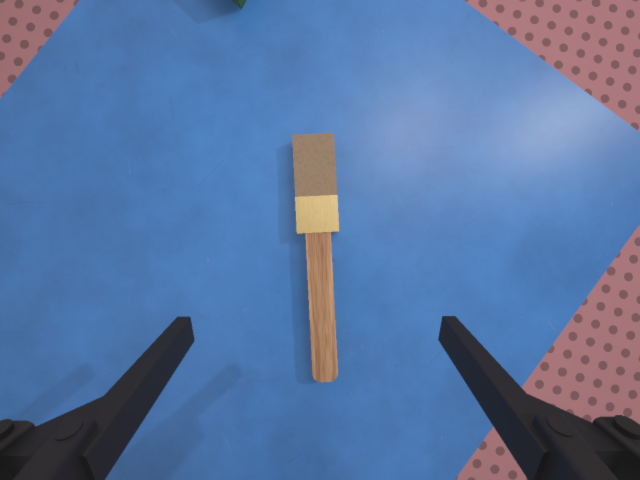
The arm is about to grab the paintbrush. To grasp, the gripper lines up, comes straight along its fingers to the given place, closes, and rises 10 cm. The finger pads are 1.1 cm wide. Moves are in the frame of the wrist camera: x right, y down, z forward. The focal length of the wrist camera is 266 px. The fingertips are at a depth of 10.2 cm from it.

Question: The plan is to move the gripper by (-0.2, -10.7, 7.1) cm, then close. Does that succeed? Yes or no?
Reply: No

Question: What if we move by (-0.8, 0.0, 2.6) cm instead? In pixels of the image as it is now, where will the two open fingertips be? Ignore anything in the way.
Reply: (202, 310) and (399, 310)

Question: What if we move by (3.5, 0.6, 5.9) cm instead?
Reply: (297, 306) and (453, 306)

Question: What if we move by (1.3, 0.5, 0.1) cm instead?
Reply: (228, 342) and (472, 341)

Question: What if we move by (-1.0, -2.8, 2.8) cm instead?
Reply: (200, 252) and (394, 252)

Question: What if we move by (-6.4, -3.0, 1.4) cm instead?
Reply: (62, 250) and (280, 250)

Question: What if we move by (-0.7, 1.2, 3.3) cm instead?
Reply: (211, 331) and (397, 330)
